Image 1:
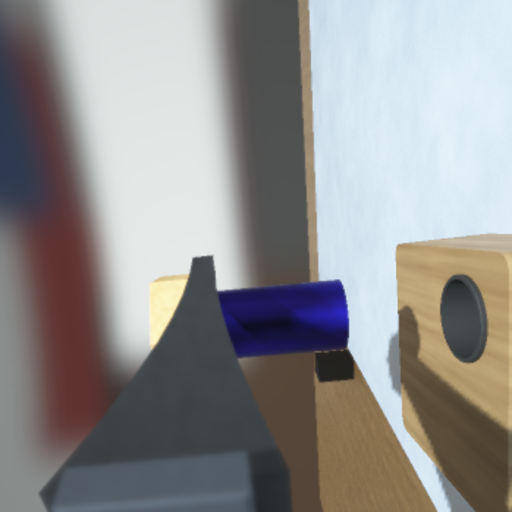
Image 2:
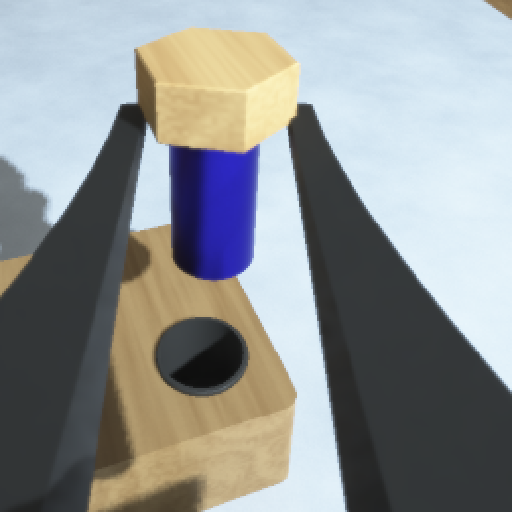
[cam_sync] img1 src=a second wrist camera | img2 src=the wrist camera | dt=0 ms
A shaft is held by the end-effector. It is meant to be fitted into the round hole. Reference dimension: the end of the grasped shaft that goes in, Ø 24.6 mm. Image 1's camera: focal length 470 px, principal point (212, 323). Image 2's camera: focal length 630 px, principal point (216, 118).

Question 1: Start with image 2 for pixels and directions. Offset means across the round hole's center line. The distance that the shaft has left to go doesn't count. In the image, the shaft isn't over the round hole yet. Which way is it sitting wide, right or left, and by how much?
Right, 3.5 mm
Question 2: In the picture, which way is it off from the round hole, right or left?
right
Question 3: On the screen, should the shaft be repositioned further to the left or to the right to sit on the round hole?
It should be repositioned further to the left.
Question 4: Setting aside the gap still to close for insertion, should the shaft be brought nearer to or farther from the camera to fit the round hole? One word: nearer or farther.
nearer
